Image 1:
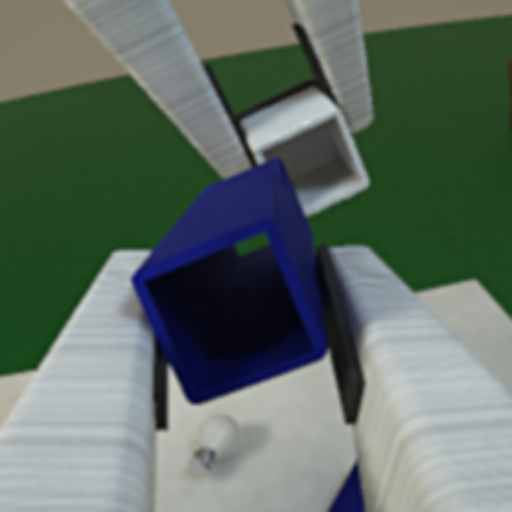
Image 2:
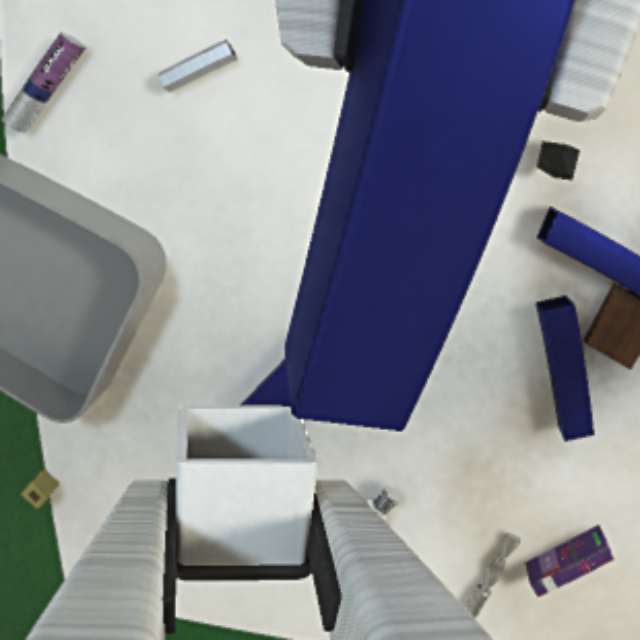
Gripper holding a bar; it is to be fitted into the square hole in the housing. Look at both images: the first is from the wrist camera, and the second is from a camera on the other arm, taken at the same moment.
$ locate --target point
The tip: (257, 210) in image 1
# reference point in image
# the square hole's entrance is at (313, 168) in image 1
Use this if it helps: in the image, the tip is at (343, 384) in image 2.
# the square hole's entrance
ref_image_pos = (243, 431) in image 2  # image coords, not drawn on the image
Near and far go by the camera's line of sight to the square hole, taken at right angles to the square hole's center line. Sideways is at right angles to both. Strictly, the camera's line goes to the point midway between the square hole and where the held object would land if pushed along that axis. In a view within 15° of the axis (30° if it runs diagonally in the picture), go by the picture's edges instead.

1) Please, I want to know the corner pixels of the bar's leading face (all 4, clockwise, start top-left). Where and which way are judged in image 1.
(202, 188), (280, 155), (313, 233), (235, 264)
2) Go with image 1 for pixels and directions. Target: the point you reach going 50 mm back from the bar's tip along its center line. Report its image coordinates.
(245, 259)
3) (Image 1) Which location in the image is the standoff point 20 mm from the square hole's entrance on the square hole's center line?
(336, 200)
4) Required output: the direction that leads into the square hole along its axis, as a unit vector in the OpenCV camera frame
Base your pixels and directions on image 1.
[-0.10, -0.46, 0.88]
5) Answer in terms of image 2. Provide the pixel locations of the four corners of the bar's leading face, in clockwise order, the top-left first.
(283, 341), (386, 356), (406, 432), (291, 418)
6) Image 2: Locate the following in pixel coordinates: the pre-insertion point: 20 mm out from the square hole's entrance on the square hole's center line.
(247, 324)
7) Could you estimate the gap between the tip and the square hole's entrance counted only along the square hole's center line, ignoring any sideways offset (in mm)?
10.0 mm
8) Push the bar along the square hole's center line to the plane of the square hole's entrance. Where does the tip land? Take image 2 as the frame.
(337, 435)
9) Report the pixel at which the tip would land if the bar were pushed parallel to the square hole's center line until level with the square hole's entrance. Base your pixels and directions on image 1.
(250, 194)
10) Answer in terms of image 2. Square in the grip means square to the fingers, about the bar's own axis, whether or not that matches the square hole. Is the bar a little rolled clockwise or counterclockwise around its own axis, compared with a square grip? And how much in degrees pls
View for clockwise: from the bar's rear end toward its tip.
Counterclockwise, 23 deg
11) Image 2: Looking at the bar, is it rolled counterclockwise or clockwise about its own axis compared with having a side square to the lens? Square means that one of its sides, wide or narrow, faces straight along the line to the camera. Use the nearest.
Counterclockwise
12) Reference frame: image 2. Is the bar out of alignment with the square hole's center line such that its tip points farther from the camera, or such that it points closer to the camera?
Farther
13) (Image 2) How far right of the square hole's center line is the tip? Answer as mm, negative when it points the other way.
17.0
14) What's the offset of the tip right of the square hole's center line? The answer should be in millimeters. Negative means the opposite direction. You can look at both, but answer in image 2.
17.0
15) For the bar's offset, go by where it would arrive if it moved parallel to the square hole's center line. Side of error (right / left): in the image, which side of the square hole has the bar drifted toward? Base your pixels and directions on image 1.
Left
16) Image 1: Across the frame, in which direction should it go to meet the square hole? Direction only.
right
